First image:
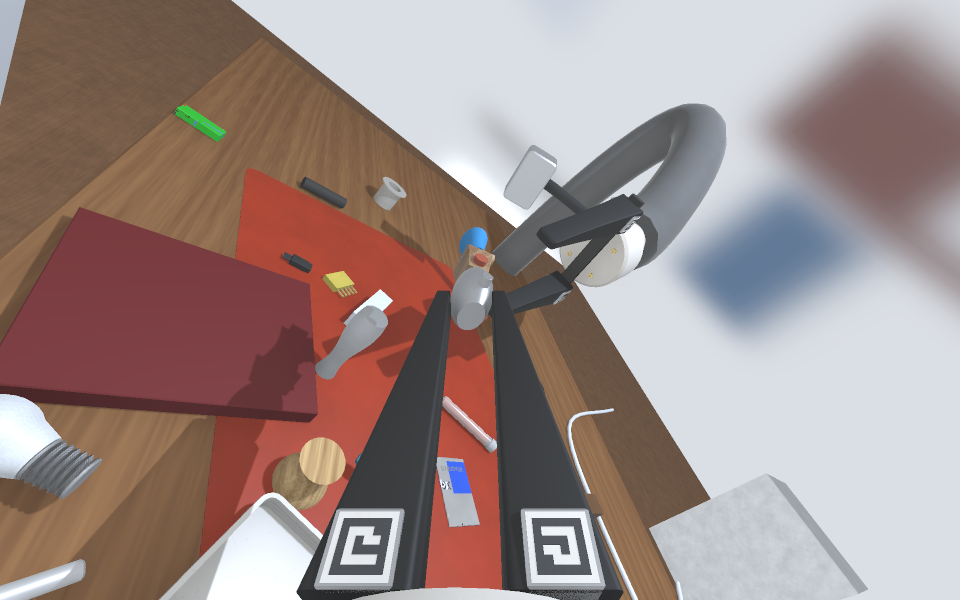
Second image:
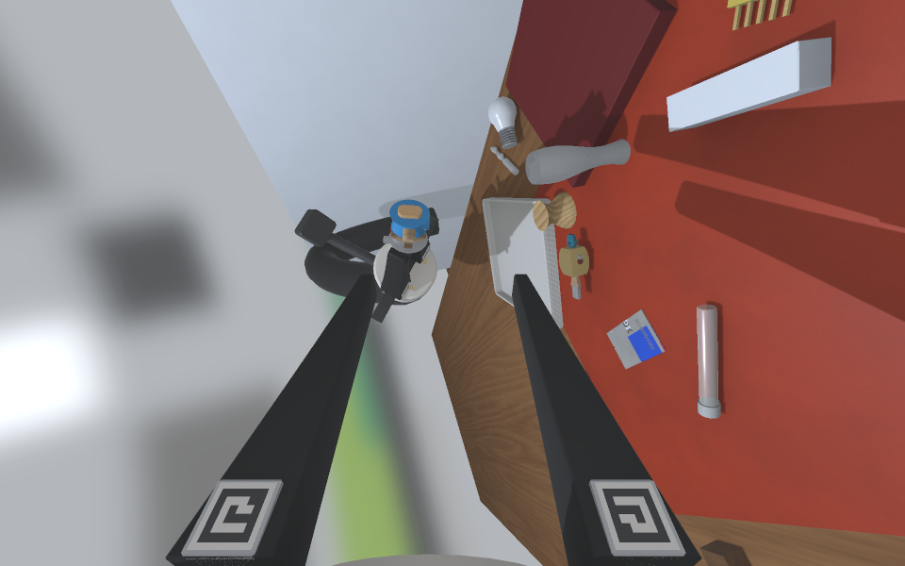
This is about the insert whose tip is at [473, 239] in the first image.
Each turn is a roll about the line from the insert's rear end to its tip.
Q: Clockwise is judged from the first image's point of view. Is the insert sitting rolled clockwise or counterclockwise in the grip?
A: Clockwise

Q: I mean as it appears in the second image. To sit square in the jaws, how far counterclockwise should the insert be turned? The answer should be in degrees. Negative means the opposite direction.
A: -26

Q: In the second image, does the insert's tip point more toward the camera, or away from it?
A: Toward

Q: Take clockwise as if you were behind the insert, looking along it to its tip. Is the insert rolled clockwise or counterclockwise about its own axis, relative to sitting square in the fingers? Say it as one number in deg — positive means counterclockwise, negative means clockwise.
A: -26
